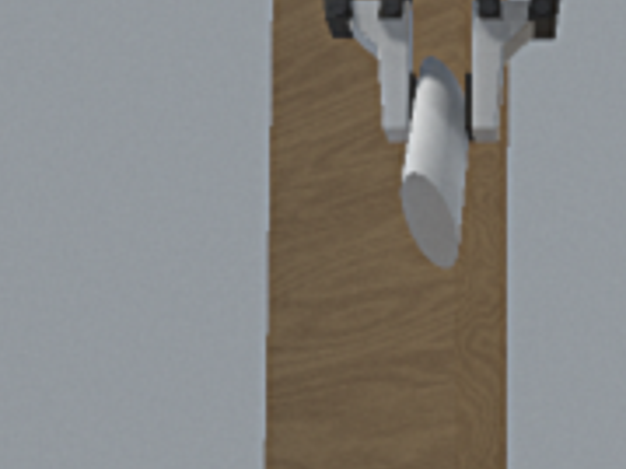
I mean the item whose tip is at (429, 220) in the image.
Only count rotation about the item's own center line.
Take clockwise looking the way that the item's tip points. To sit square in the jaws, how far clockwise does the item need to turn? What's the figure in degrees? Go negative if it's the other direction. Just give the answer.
-19.5
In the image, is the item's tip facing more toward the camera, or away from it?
Toward
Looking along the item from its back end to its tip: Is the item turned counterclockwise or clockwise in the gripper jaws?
Clockwise
